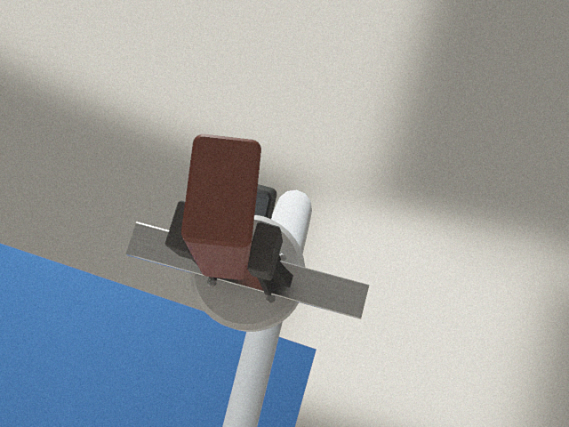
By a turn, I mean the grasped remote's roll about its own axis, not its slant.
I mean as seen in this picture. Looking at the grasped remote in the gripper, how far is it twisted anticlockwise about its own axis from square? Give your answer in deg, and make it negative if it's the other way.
10
